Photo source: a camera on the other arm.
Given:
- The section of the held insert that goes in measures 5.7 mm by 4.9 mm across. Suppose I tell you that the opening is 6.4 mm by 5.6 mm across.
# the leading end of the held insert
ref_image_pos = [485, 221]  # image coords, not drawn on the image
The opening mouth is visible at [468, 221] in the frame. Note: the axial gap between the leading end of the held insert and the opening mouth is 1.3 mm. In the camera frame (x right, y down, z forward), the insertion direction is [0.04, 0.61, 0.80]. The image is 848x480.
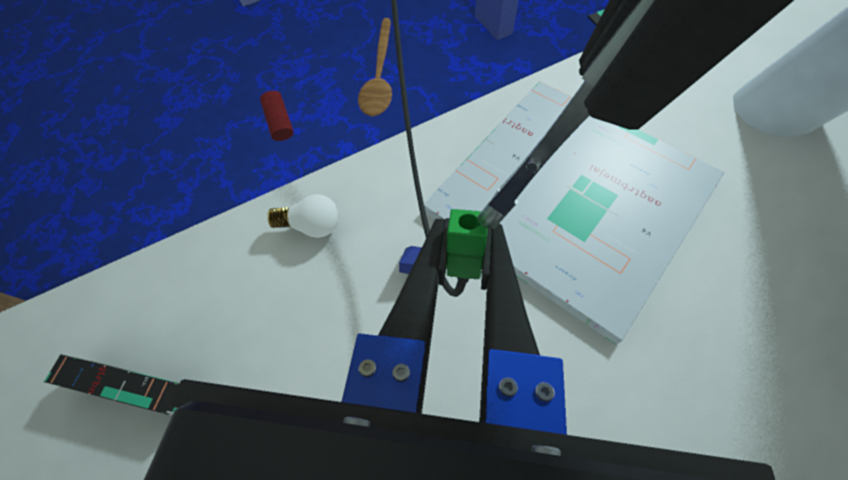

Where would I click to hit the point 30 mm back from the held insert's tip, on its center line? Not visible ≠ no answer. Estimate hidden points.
[551, 140]

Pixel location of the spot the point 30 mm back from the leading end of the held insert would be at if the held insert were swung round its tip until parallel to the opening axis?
[498, 129]

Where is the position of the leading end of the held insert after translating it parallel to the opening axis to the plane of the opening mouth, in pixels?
[484, 224]

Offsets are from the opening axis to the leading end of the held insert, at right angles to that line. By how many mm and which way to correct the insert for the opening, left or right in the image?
4.5 mm left

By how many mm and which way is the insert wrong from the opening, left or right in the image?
4.5 mm right

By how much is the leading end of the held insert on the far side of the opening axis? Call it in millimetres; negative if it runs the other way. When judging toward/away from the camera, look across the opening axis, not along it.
-0.3

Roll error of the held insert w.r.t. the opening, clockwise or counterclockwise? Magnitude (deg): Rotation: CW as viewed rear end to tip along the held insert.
clockwise, 22°

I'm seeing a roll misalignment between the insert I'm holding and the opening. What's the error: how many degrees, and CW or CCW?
22° CW
